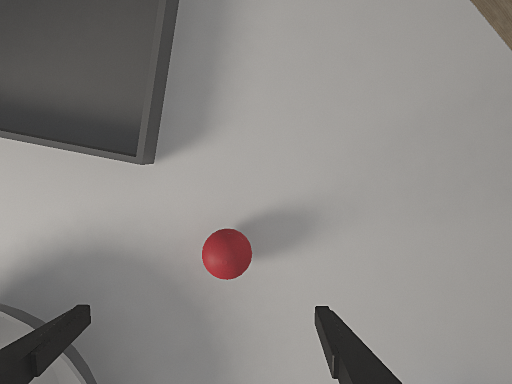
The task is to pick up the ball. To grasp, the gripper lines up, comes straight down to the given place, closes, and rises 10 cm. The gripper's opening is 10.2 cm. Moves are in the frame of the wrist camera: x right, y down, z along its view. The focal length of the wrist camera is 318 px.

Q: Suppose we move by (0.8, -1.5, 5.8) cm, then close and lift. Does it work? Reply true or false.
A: true

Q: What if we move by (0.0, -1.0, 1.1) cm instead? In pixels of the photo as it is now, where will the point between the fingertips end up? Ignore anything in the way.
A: (206, 284)
